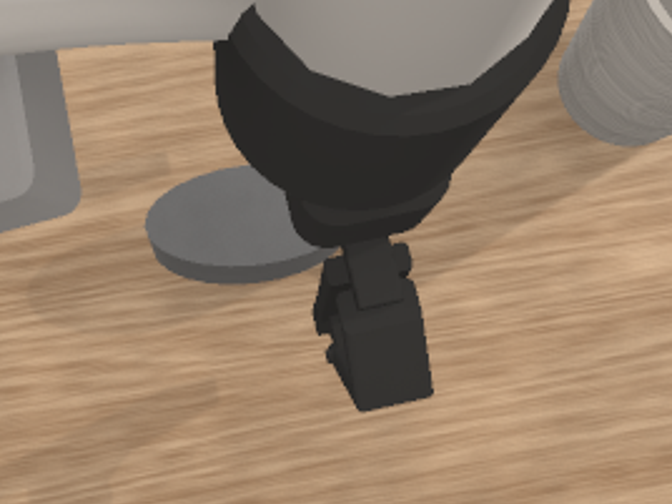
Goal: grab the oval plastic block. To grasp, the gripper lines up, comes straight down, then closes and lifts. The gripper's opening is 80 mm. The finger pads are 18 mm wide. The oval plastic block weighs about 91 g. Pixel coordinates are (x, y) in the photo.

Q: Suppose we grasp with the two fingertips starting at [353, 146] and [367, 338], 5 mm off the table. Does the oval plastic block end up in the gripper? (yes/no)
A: no
